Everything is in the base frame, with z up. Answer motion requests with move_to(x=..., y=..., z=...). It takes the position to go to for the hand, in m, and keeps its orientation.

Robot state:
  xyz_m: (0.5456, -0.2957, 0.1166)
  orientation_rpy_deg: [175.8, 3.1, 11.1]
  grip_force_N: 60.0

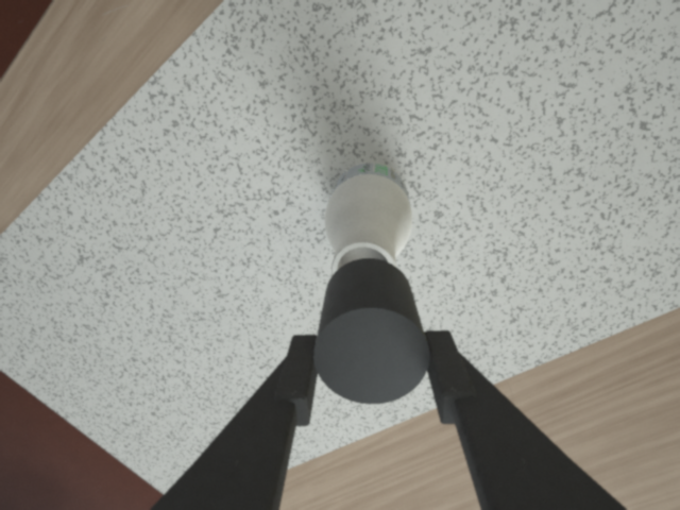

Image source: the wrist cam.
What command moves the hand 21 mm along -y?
move_to(x=0.5456, y=-0.3167, z=0.1166)
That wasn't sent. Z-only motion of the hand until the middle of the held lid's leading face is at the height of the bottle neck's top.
move_to(x=0.5456, y=-0.2957, z=0.1011)
